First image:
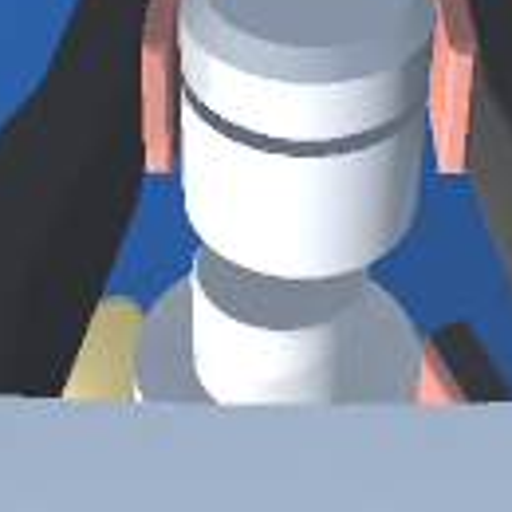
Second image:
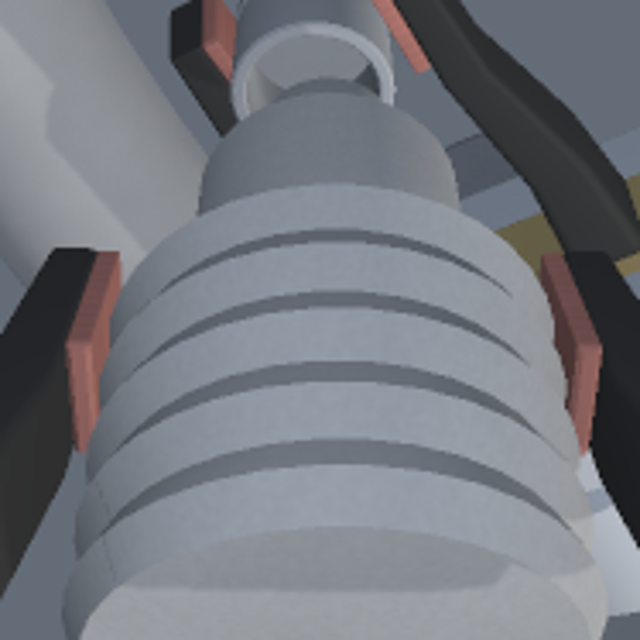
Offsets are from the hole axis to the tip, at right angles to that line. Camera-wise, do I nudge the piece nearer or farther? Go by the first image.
farther
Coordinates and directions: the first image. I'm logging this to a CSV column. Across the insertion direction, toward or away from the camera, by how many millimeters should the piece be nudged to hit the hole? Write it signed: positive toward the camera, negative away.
-0.8
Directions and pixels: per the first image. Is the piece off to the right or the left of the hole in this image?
The left
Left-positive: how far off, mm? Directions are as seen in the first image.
1.6 mm
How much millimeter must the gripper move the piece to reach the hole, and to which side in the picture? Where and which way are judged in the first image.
1.6 mm to the right
